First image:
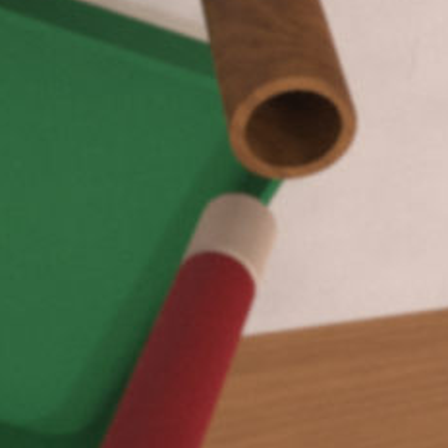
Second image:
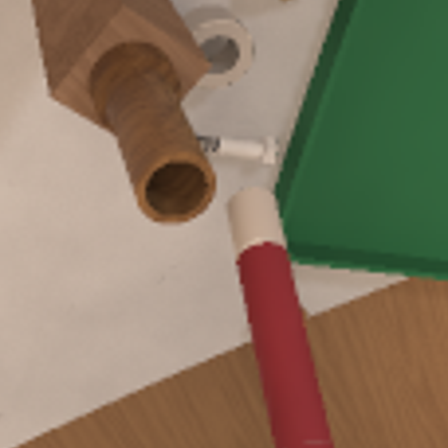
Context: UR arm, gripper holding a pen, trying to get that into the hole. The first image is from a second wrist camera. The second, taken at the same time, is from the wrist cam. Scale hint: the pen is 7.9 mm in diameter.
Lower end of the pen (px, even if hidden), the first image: [241, 222]
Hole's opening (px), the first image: [293, 129]
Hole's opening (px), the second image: [176, 189]
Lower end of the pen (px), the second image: [249, 199]
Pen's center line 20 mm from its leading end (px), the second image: [271, 298]
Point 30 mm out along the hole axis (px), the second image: [218, 288]
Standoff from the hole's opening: 1.2 mm
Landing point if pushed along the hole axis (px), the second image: [248, 196]
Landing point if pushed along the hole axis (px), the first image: [239, 214]

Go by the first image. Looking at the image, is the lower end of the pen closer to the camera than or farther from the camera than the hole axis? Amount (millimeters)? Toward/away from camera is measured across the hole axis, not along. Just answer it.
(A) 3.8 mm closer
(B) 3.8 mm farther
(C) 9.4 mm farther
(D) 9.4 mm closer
C

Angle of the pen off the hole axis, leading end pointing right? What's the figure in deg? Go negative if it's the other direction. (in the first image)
17

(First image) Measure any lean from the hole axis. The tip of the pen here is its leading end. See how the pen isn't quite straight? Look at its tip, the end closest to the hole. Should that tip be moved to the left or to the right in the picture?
Left

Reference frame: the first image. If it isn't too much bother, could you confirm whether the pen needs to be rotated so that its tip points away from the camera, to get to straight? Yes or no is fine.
No

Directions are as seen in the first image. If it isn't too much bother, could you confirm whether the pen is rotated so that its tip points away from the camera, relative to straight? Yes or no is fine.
Yes
